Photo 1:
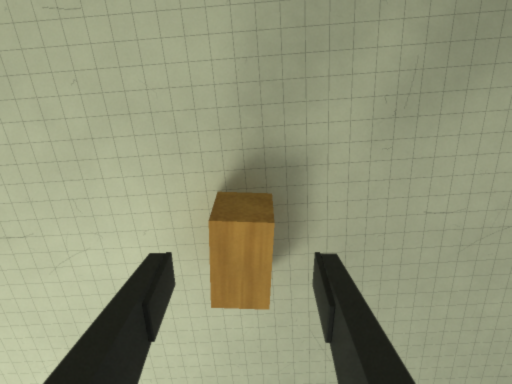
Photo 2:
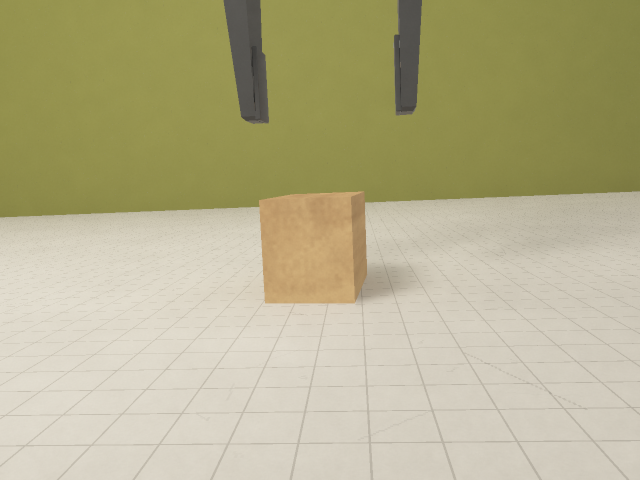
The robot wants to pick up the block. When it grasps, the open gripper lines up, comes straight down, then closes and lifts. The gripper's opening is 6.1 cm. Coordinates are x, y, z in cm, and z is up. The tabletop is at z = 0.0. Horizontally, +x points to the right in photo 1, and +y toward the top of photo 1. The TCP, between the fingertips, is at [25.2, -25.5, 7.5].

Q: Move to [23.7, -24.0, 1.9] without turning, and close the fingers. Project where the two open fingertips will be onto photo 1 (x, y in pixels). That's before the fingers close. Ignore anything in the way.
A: [168, 189] and [274, 189]

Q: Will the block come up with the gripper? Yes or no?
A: No

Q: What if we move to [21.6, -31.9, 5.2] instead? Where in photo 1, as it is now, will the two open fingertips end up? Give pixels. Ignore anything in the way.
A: [130, 336] and [236, 336]

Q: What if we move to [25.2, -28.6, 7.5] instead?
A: [180, 323] and [308, 323]

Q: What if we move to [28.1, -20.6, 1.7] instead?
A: [244, 128] and [358, 128]

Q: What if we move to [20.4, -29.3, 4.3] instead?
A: [109, 290] and [215, 290]
